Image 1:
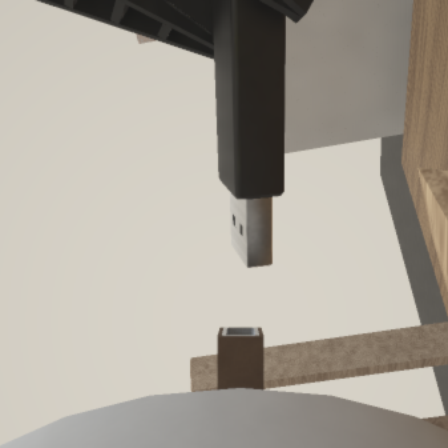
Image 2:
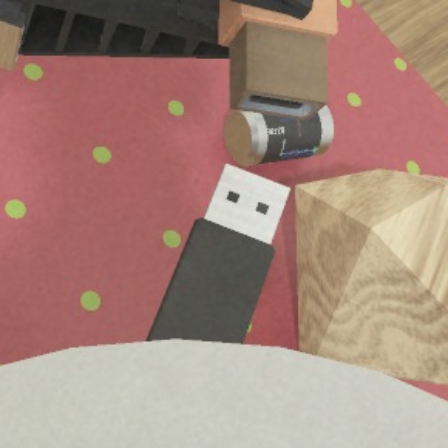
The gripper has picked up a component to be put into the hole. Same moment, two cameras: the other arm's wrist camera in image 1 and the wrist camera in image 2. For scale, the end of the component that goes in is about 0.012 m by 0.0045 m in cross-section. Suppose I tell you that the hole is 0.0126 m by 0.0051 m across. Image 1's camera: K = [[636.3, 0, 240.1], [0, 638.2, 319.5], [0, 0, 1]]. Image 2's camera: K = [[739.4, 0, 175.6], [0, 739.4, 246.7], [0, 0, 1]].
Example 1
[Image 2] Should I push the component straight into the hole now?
Not yet. Swing the component's back end 19° to the right and 10° away from the viewer, pivoting on its leading end. Twist it 13° clockwise, as seen from its back end. Move the component 4.0 mm to the right. Then guide it straight in.
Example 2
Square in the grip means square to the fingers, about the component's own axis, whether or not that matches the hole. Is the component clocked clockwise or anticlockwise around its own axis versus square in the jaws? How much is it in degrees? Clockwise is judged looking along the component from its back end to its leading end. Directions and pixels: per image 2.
Clockwise, 6°
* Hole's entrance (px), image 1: [240, 331]
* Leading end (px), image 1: [250, 255]
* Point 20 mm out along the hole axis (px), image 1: [240, 221]
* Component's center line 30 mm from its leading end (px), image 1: [248, 72]
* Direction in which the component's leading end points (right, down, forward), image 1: [0.02, 0.90, 0.44]
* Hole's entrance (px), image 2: [278, 105]
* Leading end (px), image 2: [255, 180]
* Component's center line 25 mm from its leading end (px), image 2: [206, 308]
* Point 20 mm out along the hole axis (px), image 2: [279, 213]
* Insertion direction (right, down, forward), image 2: [0.02, -0.97, 0.25]
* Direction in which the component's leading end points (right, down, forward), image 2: [0.36, -0.86, 0.36]
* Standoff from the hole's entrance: 13.9 mm
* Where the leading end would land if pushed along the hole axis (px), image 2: [255, 107]
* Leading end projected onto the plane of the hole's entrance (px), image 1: [250, 333]
